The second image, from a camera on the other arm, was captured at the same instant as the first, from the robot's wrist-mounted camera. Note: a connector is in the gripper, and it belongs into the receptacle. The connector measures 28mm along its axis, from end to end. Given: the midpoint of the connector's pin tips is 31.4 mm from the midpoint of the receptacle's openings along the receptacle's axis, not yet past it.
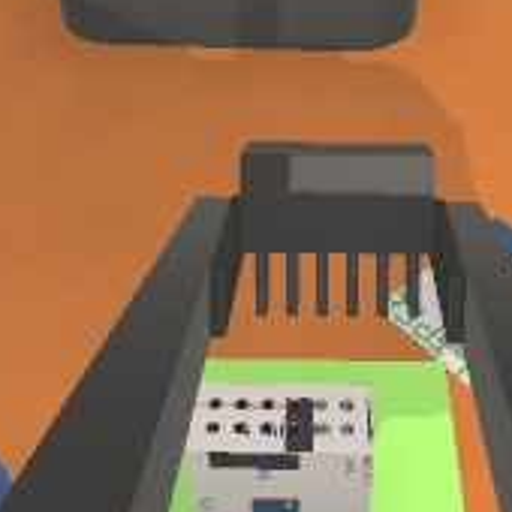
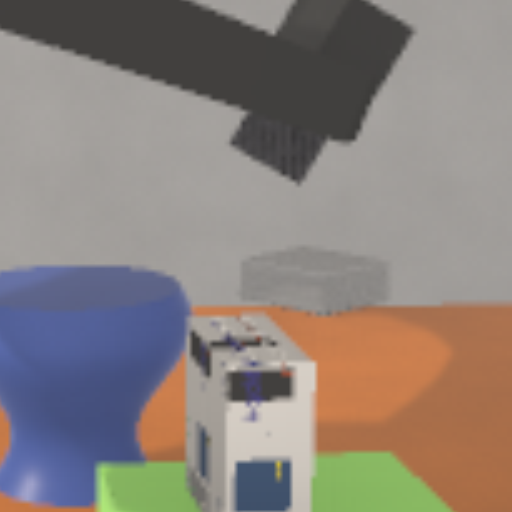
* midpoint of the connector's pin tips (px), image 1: (337, 309)
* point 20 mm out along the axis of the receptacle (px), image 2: (249, 222)
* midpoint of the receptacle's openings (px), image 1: (280, 415)
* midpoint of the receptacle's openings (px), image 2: (247, 337)

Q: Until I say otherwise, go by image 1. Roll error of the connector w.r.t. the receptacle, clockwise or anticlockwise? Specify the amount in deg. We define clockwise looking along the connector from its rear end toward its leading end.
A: clockwise, 1°
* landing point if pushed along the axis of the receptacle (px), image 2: (259, 352)
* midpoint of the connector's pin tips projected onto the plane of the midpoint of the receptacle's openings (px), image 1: (334, 418)

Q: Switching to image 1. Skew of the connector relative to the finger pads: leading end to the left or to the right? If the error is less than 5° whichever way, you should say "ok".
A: ok
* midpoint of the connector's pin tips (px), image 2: (262, 163)

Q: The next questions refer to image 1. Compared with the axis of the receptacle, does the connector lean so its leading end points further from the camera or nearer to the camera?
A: nearer

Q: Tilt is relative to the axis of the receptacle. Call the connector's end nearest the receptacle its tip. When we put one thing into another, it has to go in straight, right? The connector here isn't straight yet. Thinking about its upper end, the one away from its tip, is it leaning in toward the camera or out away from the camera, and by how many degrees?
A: Out away from the camera, 31 degrees.
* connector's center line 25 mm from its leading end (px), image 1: (337, 164)
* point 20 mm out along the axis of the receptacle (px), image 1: (278, 349)

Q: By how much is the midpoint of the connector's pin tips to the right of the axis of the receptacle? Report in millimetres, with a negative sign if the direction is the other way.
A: 10.3

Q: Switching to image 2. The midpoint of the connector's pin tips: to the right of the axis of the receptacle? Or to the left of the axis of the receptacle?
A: right

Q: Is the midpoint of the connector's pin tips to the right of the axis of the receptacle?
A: yes
